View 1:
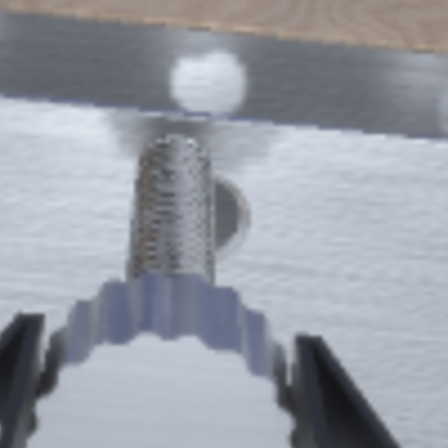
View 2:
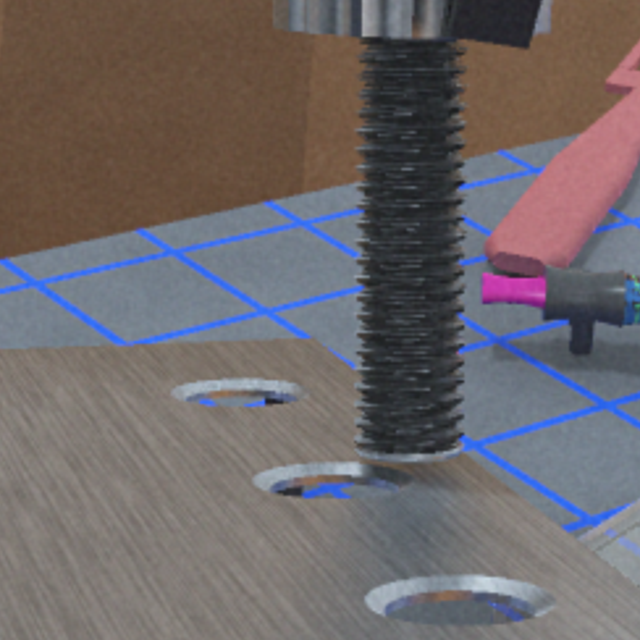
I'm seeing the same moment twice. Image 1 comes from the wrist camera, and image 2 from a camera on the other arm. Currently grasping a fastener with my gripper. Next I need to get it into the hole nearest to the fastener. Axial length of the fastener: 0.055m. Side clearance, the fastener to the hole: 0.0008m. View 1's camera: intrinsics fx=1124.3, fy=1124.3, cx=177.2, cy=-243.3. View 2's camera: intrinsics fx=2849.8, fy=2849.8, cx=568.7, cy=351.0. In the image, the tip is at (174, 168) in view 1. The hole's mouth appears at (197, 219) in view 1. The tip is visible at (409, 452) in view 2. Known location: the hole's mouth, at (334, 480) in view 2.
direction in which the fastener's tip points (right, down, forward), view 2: [-0.02, 0.98, 0.18]

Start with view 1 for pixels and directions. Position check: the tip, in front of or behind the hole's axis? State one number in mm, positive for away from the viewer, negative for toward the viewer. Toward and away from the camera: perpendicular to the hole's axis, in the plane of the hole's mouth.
-10
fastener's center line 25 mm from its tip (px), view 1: (170, 272)

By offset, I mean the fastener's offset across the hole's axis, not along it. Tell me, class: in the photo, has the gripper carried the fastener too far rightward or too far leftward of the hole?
It has carried it too far leftward.

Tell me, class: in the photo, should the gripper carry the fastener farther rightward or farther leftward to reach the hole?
It should carry it farther rightward.
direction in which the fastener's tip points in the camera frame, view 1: [0.02, -0.19, 0.98]
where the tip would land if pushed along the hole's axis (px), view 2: (409, 466)
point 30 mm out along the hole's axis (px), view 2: (335, 192)
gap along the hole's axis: 2 mm
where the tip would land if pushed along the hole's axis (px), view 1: (175, 163)
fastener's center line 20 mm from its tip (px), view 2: (410, 265)
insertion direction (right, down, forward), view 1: [0.02, -0.19, 0.98]
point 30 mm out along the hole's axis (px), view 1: (196, 354)
